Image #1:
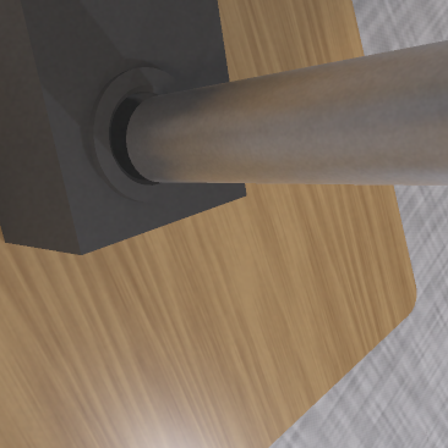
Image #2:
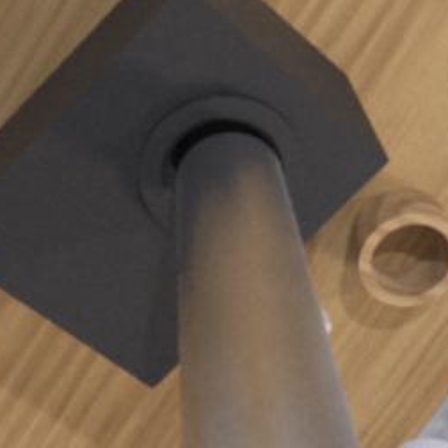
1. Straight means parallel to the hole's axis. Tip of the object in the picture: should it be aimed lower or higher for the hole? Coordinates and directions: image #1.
lower
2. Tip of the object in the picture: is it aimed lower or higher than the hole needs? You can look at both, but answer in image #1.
higher
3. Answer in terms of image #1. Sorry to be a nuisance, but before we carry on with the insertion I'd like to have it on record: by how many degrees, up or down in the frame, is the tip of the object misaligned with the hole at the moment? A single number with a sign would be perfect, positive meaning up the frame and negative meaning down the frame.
+2°
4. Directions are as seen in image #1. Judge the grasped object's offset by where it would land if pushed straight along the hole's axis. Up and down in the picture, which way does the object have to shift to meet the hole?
Up
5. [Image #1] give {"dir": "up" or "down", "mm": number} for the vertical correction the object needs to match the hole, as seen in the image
{"dir": "up", "mm": 1}
